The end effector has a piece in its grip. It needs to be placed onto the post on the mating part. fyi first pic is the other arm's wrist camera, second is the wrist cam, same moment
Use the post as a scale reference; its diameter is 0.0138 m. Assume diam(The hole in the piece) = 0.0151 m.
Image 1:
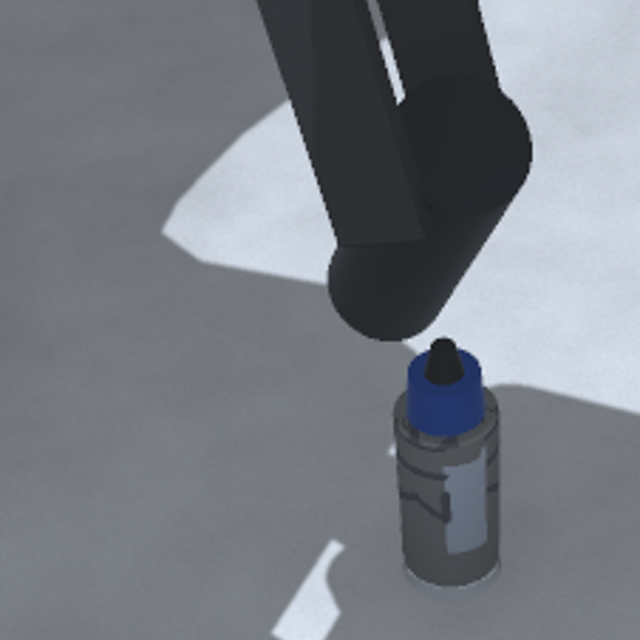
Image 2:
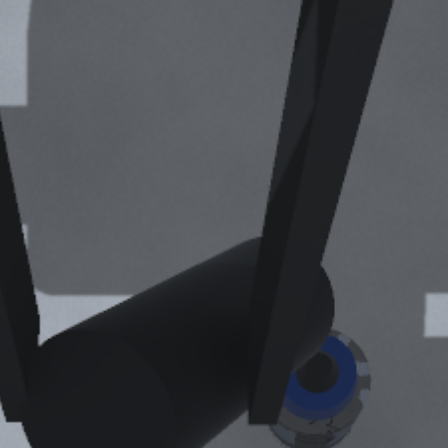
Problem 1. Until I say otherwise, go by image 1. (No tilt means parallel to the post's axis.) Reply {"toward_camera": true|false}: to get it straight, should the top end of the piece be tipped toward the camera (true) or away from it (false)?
{"toward_camera": false}
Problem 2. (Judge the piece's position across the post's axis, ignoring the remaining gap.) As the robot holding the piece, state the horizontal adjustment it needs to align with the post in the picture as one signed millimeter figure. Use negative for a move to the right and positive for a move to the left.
-9 mm
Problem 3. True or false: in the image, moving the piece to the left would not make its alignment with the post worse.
False
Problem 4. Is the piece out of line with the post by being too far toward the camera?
Yes
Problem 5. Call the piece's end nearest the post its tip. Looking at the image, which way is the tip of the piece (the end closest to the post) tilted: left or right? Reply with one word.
left
